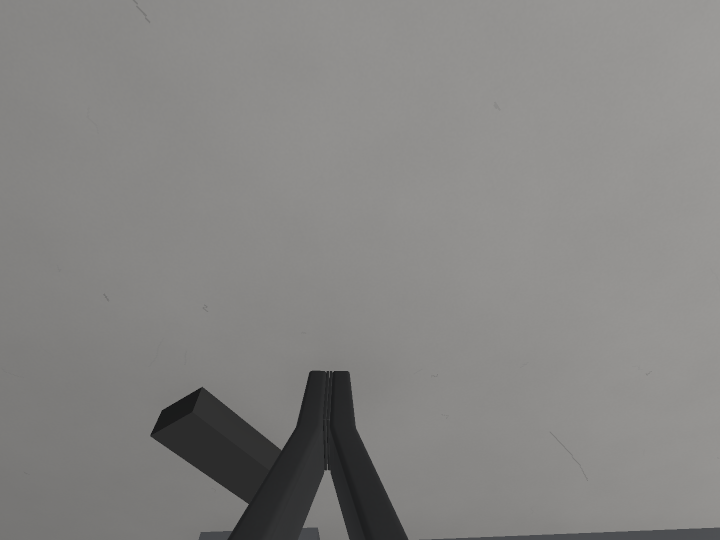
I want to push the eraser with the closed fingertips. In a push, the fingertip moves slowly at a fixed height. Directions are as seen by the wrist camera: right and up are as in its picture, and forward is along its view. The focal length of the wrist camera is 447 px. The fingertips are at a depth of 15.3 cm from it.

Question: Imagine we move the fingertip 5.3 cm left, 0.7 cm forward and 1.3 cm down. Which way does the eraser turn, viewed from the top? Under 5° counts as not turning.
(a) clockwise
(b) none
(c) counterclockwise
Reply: c

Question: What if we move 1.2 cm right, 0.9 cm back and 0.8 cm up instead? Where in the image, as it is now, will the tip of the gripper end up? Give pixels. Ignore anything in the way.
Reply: (365, 378)
